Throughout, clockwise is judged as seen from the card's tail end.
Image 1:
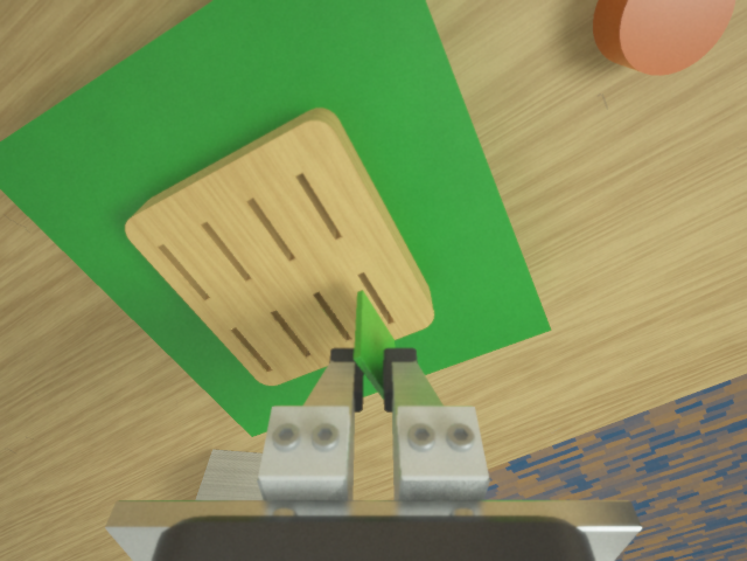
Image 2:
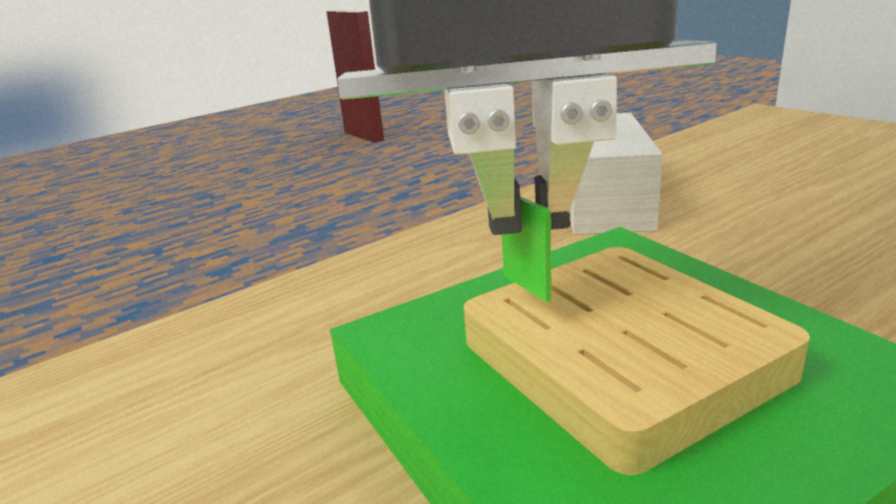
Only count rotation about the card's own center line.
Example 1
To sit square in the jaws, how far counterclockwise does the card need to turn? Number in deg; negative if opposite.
-27
